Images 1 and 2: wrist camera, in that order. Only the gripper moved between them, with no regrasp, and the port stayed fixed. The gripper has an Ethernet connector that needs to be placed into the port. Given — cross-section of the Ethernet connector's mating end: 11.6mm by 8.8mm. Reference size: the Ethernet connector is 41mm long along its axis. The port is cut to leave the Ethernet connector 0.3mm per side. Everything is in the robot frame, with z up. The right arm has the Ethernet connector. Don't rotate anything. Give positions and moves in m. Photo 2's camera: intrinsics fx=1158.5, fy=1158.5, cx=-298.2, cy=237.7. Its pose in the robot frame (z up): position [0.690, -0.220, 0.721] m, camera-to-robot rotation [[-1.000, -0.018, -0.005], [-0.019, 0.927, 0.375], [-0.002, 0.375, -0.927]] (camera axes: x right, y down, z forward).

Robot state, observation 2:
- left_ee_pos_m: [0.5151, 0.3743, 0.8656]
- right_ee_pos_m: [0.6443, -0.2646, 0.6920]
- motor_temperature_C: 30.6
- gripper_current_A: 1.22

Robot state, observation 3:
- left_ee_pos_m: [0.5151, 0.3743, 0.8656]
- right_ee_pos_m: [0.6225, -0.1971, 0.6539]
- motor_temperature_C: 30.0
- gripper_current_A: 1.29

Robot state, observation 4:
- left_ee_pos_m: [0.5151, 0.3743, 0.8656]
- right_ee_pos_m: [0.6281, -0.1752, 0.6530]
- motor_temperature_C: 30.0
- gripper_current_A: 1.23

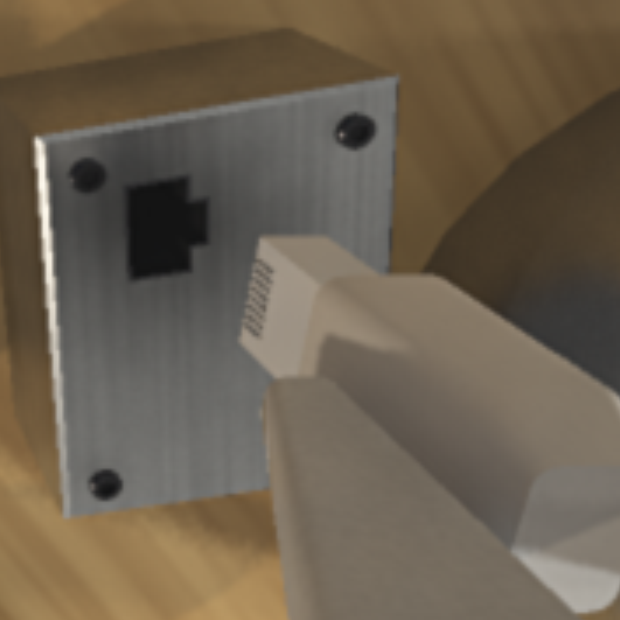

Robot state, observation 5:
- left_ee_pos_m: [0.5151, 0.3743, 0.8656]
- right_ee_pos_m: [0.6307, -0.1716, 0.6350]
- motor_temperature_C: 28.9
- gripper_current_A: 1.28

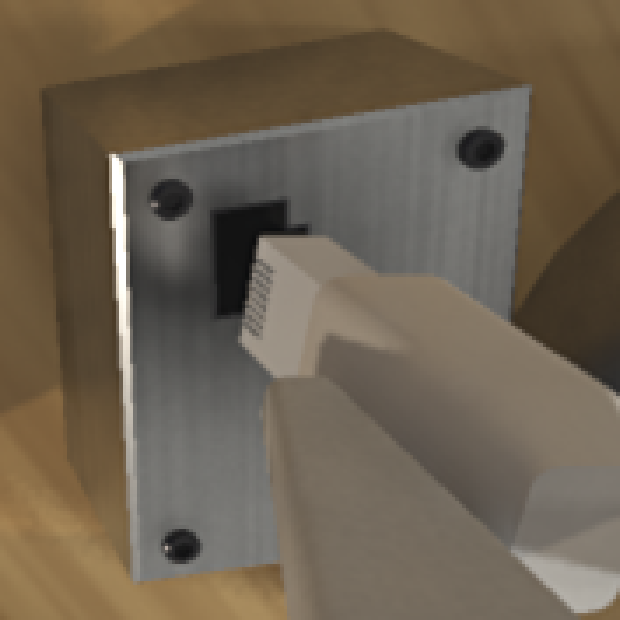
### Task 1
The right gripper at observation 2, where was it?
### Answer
[0.6443, -0.2646, 0.6920]
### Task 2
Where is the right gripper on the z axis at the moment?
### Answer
0.6350 m
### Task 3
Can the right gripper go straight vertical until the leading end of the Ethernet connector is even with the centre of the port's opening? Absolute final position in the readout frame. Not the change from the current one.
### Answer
[0.6307, -0.1716, 0.6276]
